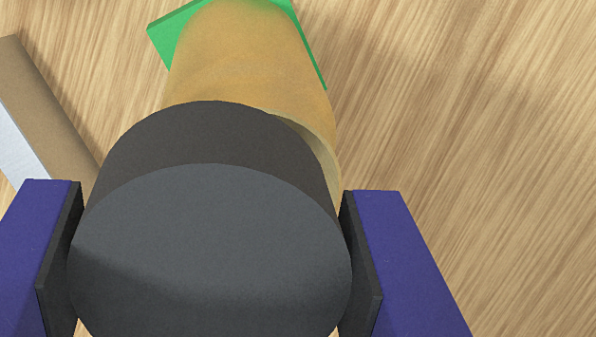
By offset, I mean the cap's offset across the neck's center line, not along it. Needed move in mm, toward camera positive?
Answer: -5.7 mm
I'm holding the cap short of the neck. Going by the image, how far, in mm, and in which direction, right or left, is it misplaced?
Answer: 8.4 mm, left
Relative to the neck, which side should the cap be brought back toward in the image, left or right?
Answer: Right
